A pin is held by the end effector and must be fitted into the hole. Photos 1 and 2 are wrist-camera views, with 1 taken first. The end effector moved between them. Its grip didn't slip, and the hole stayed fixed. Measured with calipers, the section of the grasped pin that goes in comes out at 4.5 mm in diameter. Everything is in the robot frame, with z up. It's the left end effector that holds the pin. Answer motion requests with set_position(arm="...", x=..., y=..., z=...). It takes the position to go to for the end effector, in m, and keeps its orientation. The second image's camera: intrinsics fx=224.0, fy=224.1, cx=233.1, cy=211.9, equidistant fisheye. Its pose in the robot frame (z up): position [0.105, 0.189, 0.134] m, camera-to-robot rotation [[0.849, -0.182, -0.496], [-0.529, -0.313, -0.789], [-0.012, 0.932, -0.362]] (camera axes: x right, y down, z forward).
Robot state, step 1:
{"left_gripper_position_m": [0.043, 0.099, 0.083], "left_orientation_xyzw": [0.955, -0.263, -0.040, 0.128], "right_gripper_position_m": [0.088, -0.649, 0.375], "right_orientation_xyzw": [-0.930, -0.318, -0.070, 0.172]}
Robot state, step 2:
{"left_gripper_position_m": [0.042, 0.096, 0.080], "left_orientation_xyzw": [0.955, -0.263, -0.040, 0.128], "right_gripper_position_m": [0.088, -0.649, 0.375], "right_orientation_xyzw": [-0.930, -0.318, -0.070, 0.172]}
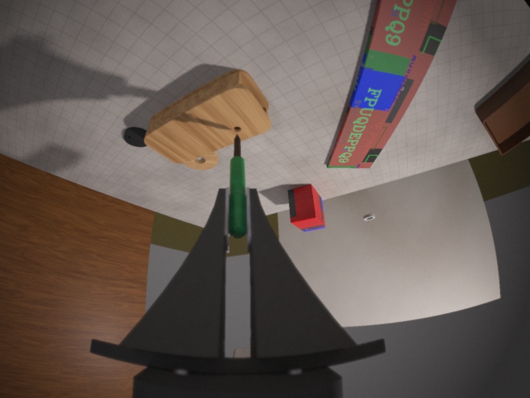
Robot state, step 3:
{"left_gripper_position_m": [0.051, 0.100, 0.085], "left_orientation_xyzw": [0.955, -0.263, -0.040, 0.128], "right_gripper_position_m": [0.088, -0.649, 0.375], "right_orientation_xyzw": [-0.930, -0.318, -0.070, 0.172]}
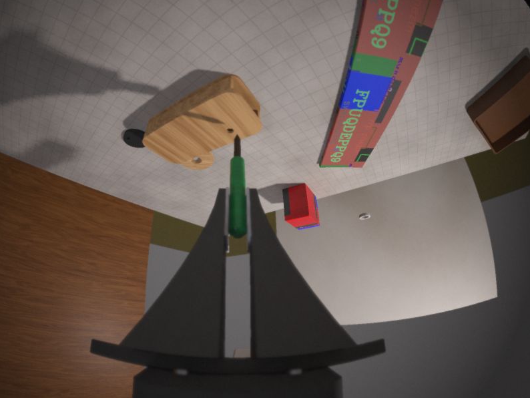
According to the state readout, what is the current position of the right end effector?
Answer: [0.088, -0.649, 0.375]
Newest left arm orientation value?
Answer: [0.955, -0.263, -0.040, 0.128]
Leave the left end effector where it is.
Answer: set_position(arm="left", x=0.051, y=0.100, z=0.085)
